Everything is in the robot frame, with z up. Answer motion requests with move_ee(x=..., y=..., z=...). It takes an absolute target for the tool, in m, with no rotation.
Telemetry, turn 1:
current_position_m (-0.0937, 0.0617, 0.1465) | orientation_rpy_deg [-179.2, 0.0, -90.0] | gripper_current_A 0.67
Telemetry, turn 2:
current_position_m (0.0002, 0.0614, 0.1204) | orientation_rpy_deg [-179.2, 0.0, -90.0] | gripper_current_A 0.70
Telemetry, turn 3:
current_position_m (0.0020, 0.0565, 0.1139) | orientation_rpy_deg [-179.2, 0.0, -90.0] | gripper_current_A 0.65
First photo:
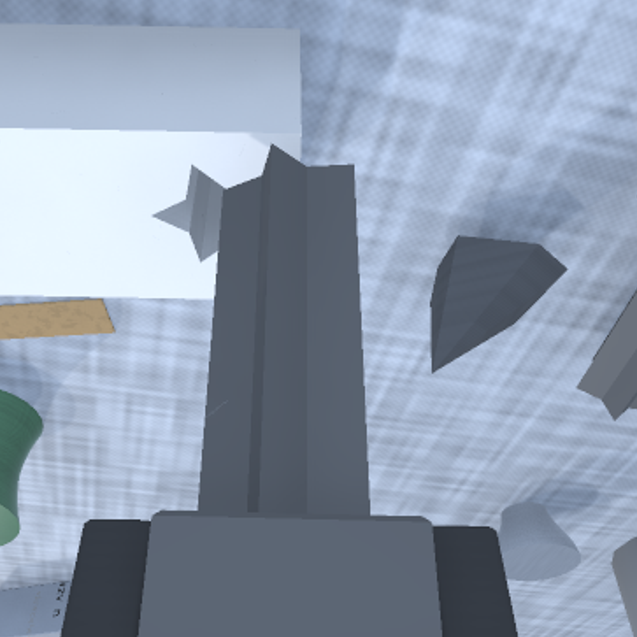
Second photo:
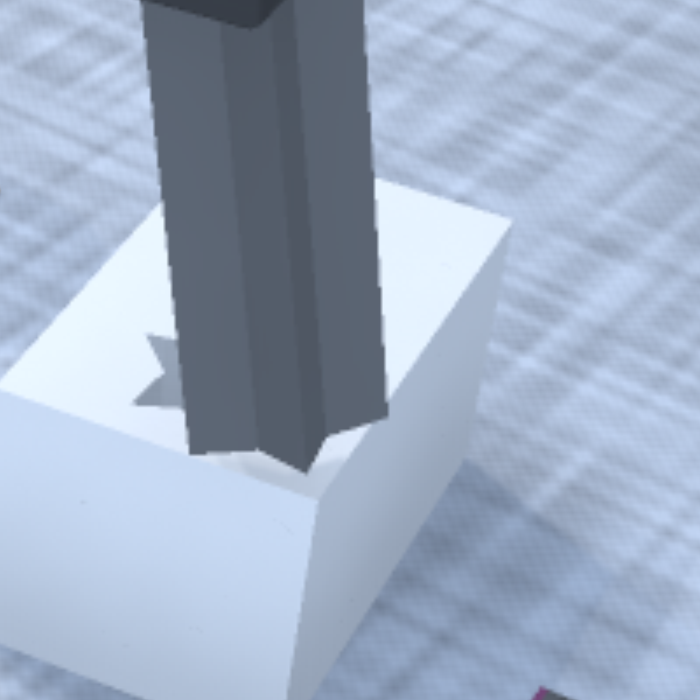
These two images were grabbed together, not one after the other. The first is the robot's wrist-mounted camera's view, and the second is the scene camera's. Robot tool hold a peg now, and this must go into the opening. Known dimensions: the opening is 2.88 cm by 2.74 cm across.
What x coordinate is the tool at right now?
0.0020
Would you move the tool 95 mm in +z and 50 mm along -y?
move_ee(x=0.0020, y=0.0065, z=0.2089)
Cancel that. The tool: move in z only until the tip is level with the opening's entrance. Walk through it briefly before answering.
Now at (0.0020, 0.0565, 0.1139)
Move by (0.0000, 0.0000, -0.0099)
x: 0.0020 + 0.0000 = 0.0020
y: 0.0565 + 0.0000 = 0.0565
z: 0.1139 - 0.0099 = 0.1040
Final answer: move_ee(x=0.0020, y=0.0565, z=0.1040)
